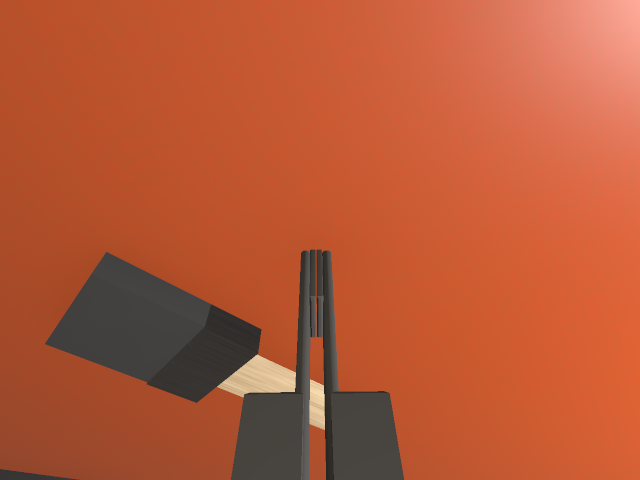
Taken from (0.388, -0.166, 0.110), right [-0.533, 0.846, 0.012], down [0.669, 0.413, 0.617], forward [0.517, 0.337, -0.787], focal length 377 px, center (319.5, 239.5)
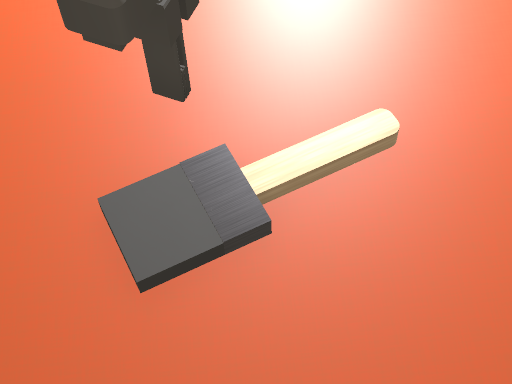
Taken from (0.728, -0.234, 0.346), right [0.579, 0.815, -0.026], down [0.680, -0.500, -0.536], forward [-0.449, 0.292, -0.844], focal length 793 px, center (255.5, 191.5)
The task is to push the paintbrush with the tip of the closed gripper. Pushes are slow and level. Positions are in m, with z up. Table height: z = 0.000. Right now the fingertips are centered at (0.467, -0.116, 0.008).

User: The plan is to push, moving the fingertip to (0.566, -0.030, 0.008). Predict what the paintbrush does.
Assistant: It slides, and turns clockwise by about 10° (seen from above).

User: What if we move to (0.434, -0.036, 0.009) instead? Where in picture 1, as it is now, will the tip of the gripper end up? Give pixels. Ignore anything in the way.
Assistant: (536, 297)

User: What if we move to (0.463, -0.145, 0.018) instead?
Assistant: (246, 248)

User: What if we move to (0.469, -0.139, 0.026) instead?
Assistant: (252, 284)
